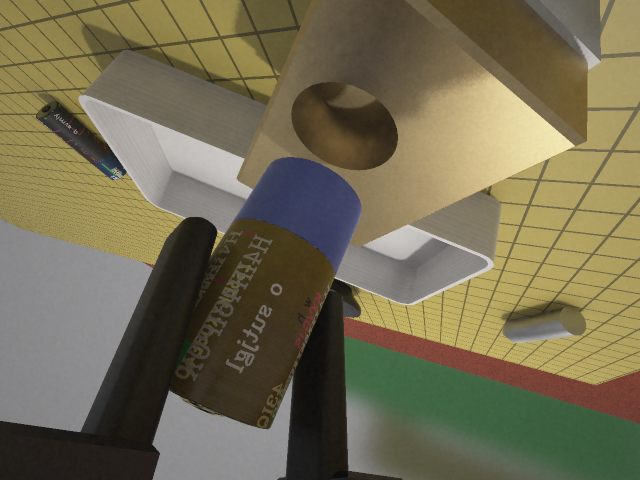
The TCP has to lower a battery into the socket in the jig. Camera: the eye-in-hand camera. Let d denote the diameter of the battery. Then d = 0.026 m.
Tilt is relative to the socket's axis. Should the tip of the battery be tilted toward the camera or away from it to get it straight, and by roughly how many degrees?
Toward the camera, 2°

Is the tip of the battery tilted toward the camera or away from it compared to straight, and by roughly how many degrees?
Away from the camera, 2°

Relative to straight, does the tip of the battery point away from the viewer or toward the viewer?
away

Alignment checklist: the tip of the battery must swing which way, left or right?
left

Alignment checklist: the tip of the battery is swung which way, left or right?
right

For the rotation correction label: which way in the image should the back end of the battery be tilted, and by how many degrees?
Right, 4°

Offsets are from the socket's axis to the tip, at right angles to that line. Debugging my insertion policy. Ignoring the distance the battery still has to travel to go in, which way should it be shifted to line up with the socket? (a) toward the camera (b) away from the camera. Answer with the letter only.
a

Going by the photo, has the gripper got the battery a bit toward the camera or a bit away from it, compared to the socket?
A bit away from the camera, 8 mm.
